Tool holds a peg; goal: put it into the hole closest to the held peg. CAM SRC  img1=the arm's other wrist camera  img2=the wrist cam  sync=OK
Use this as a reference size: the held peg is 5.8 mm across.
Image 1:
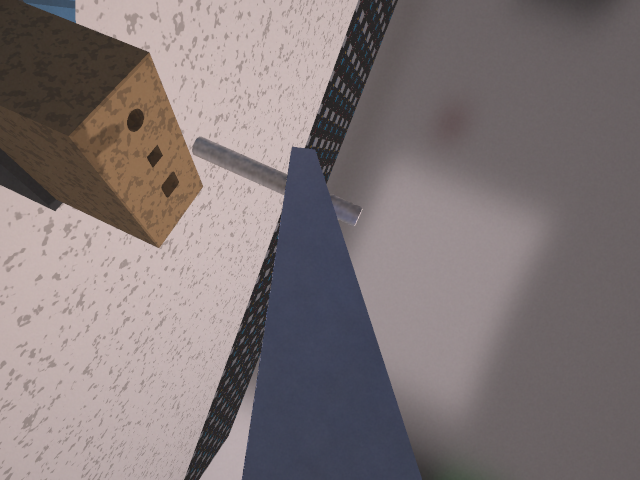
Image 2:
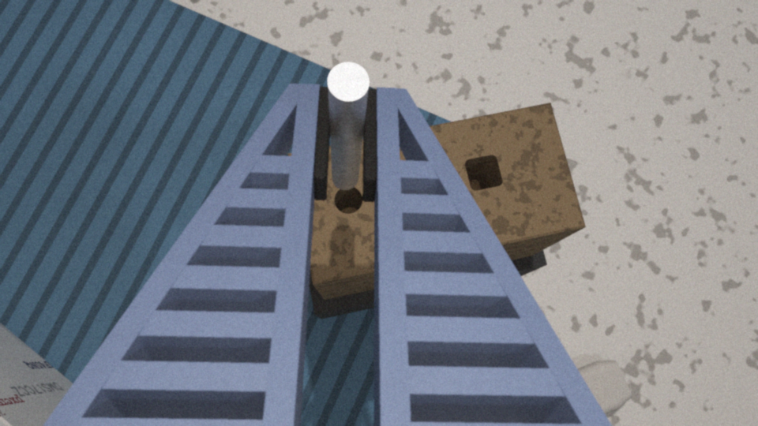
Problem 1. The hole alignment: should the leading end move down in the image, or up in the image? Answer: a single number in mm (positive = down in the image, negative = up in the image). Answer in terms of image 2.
+0.1
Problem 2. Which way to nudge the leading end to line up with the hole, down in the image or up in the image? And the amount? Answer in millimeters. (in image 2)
down, 0.1 mm
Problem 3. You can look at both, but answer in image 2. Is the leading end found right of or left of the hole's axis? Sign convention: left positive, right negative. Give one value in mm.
+0.3
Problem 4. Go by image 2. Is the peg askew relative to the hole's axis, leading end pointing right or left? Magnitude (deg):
left, 2 degrees
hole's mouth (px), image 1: [135, 120]
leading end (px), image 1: [198, 145]
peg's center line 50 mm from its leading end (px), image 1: [354, 215]
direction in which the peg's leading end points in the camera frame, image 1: [-0.90, -0.41, 0.10]
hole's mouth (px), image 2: [348, 199]
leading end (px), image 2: [345, 177]
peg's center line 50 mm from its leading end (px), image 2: [348, 84]
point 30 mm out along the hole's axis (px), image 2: [345, 167]
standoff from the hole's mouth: 21.6 mm
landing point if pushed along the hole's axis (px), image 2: [347, 199]
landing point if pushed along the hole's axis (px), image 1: [135, 119]
